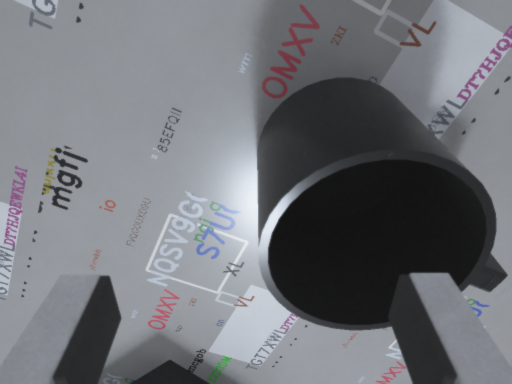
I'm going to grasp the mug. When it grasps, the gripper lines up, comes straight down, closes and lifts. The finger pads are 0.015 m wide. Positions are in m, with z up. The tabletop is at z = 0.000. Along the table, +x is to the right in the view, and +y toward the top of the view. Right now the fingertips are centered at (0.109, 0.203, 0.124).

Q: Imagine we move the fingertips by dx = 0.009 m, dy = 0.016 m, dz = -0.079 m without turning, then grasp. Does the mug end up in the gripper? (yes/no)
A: no

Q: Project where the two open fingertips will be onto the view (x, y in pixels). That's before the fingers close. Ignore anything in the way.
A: (191, 117) and (362, 117)

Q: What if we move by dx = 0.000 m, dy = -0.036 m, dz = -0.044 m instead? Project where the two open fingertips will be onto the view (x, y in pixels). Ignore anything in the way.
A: (168, 275) and (341, 275)

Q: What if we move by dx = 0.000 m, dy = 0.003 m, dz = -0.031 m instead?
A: (144, 214) and (364, 213)

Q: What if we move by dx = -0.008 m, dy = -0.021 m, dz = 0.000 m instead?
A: (103, 349) and (350, 348)

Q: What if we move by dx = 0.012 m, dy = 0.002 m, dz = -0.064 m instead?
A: (196, 167) and (373, 166)
